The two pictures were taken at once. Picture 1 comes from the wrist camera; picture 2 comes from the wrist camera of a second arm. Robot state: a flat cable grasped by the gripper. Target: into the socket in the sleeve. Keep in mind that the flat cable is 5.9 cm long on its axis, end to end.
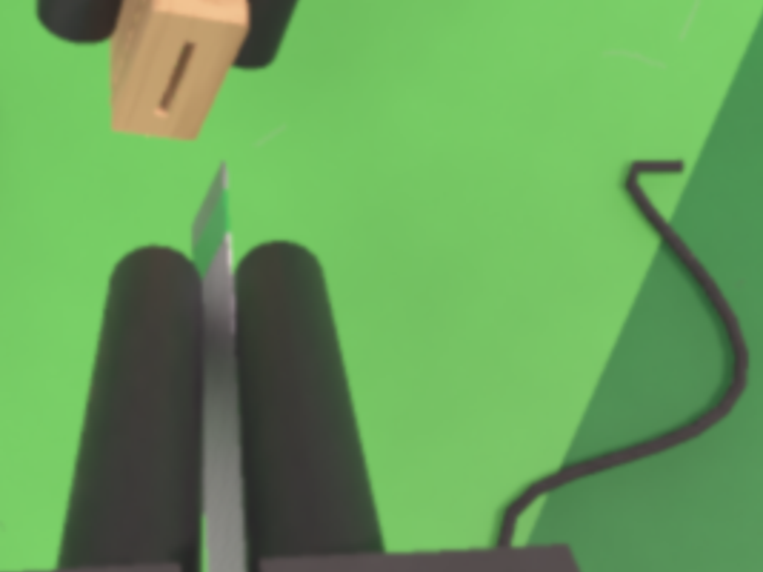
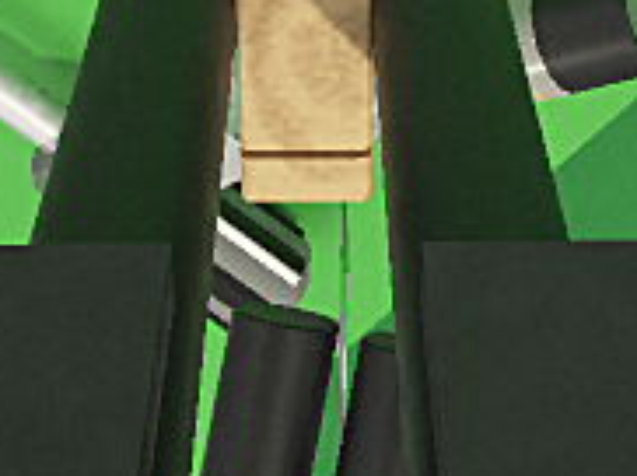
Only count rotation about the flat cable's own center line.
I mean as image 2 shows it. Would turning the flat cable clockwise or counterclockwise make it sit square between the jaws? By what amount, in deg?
Clockwise, 18 degrees
